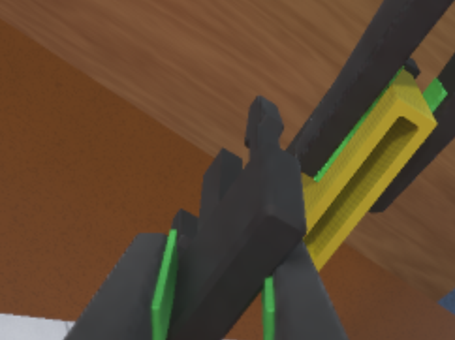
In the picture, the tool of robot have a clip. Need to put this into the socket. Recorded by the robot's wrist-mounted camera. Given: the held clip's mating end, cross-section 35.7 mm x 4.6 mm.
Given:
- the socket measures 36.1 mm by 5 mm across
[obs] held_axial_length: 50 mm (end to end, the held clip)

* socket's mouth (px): x=354, y=191
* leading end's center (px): x=222, y=165
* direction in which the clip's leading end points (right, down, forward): [0.01, -0.55, 0.83]
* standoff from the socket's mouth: 3.9 mm
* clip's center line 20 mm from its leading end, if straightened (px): x=220, y=214
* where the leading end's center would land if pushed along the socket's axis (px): x=223, y=157
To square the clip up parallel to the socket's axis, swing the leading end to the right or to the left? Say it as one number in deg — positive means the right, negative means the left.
-1
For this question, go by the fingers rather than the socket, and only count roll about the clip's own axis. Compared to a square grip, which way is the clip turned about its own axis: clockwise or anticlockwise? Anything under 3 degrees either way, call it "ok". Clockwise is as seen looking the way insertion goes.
clockwise
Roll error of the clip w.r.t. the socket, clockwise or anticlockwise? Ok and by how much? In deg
0 degrees
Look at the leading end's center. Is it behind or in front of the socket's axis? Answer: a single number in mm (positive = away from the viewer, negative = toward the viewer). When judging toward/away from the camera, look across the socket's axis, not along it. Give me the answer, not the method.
-10.9
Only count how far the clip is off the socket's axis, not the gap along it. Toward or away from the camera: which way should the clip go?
Away from the camera
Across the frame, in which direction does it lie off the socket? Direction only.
left
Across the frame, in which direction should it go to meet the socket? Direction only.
right
